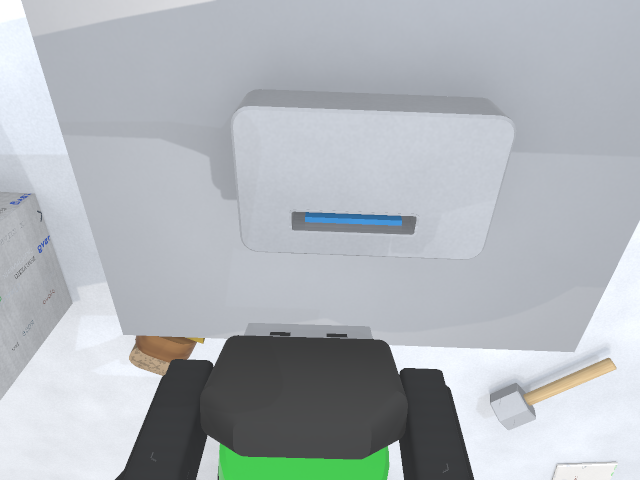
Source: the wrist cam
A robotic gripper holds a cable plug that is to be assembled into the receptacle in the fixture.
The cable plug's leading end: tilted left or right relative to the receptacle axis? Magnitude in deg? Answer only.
left, 1°

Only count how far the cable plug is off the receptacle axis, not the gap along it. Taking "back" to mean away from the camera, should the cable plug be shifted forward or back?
forward

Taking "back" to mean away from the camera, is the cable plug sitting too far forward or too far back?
too far back

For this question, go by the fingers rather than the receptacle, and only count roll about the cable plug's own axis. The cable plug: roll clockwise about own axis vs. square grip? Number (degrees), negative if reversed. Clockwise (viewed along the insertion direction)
0

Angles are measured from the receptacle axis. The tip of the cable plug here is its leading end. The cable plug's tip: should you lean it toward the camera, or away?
toward

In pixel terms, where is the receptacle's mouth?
(353, 223)

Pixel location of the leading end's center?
(309, 333)

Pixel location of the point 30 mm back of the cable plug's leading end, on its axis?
(303, 419)

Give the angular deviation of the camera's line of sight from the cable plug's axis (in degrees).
25°

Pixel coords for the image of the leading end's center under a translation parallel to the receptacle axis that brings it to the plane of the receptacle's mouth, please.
(311, 294)

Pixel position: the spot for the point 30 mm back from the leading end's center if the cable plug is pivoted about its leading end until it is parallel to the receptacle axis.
(299, 468)
